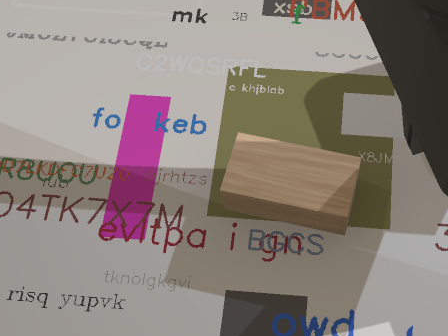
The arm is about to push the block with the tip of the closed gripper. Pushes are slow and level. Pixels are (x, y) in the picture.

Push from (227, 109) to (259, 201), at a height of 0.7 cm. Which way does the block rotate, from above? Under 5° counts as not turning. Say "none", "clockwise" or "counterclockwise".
counterclockwise

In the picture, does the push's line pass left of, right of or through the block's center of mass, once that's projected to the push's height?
Left of it

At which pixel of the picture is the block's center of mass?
(291, 183)

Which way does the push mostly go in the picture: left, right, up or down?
down
